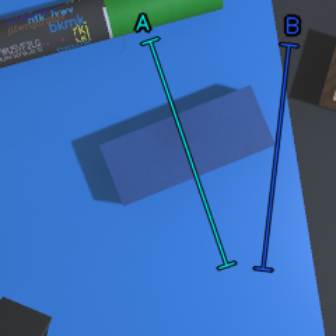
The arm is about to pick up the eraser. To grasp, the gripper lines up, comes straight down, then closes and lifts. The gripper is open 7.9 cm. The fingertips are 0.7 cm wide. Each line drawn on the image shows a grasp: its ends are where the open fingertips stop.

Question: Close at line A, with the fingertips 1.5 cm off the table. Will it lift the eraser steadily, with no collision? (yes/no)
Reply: no
